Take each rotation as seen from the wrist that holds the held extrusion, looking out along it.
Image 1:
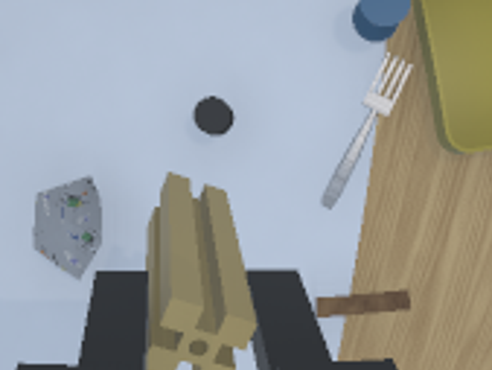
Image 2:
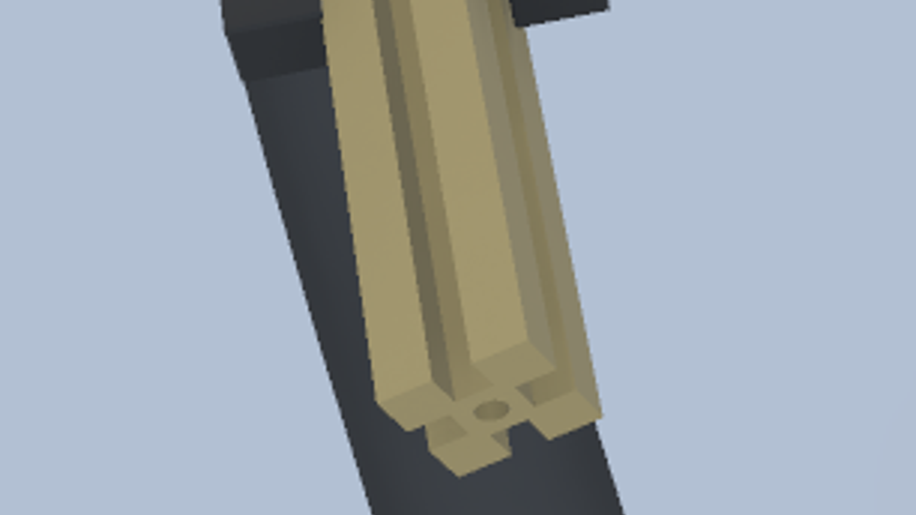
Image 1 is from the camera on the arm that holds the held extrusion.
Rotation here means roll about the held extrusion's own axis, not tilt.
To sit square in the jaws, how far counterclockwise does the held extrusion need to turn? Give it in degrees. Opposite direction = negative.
+20
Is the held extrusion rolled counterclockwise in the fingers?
No
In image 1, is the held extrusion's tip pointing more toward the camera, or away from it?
Away
